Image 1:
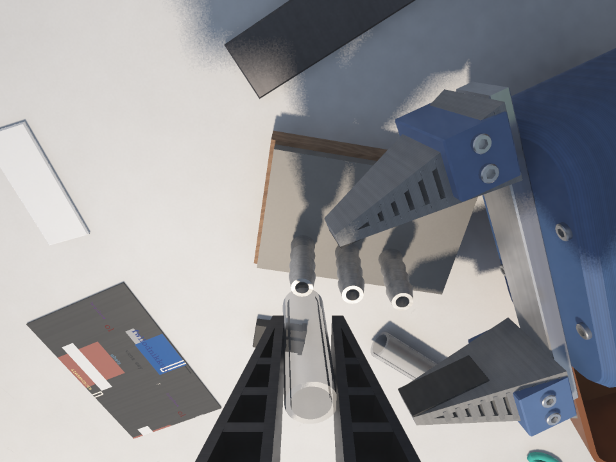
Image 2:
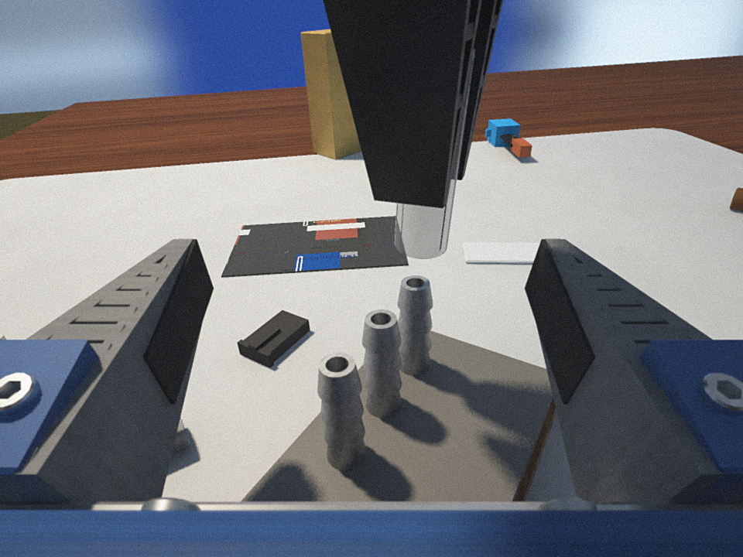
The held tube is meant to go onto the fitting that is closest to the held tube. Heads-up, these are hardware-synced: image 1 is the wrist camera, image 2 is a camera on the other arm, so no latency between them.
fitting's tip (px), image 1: (302, 287)

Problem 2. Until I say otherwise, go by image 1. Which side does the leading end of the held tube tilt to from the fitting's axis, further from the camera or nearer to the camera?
further
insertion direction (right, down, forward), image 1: [0.00, -0.47, 0.88]
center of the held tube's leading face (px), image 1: (302, 305)
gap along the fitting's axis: 11 mm

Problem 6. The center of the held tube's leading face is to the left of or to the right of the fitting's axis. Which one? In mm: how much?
0 mm
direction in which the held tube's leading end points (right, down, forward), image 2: [-0.01, 0.80, 0.60]
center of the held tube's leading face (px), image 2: (420, 245)
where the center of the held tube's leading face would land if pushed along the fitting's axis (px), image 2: (419, 284)

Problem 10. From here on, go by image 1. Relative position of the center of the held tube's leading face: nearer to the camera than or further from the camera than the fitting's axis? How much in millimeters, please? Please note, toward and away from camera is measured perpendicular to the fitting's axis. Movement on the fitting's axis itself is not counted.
1 mm nearer

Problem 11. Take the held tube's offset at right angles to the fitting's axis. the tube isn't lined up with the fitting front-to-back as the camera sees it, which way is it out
forward, toward the camera

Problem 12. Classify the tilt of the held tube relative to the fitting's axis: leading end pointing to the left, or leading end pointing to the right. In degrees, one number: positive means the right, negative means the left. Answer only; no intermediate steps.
-3.1
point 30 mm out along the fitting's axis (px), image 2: (416, 168)
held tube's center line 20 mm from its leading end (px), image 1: (306, 343)
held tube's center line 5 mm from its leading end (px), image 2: (422, 227)
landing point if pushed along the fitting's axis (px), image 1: (303, 284)
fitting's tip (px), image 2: (415, 282)
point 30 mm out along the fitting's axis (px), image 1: (300, 349)

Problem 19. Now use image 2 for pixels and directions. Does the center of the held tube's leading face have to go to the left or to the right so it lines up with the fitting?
left

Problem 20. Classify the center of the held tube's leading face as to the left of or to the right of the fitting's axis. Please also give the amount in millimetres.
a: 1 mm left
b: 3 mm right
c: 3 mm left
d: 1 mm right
d
